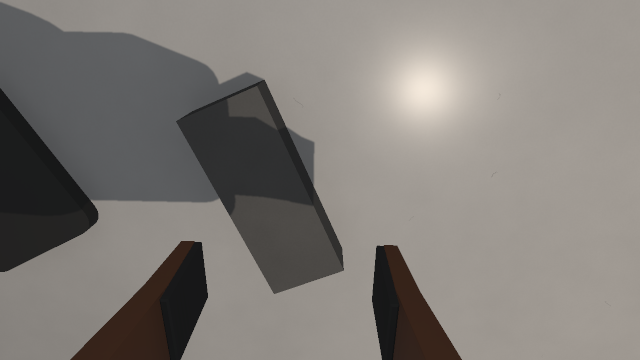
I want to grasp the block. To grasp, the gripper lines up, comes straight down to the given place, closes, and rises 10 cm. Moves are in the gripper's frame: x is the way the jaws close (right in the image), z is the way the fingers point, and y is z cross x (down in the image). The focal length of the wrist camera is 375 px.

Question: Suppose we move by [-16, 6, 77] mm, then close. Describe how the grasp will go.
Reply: It's held firmly, and lifts cleanly.

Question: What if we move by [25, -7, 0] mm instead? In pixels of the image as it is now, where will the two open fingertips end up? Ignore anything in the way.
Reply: [284, 253] and [456, 257]

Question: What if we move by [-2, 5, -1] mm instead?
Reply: [200, 284] and [366, 287]

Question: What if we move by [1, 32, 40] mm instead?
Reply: [240, 275] and [359, 278]
